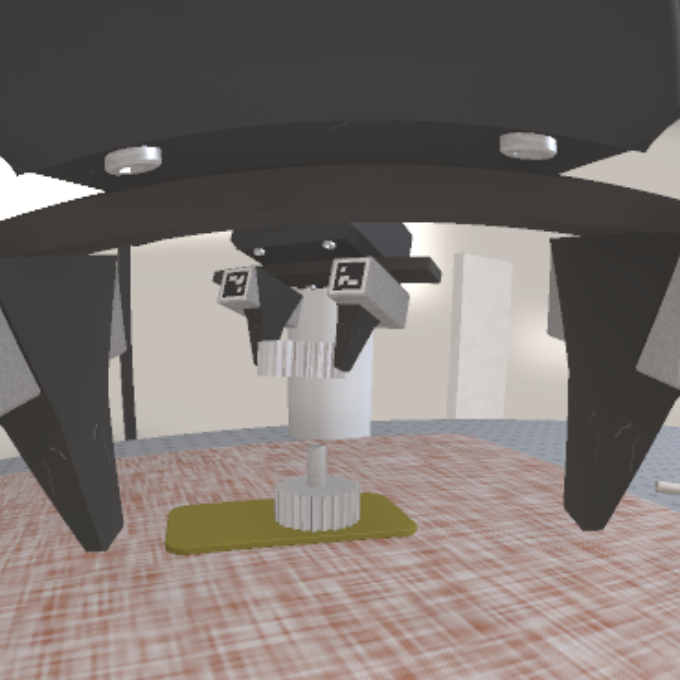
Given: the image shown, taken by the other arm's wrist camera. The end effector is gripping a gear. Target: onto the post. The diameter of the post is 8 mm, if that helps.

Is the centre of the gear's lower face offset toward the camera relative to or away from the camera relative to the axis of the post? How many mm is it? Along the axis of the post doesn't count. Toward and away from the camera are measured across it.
Can't tell exactly from this view: somewhere between 2 mm away and 20 mm away. I'd look again from closer, or from another side.

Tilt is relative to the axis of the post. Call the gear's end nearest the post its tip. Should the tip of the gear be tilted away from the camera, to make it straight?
Yes

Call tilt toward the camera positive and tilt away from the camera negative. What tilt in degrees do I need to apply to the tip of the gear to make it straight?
-4°
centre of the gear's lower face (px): (300, 377)
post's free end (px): (317, 445)
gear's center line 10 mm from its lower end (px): (301, 354)
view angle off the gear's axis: 90 degrees
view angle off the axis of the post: 79 degrees
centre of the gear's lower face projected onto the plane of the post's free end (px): (300, 441)
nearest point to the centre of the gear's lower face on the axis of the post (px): (317, 378)
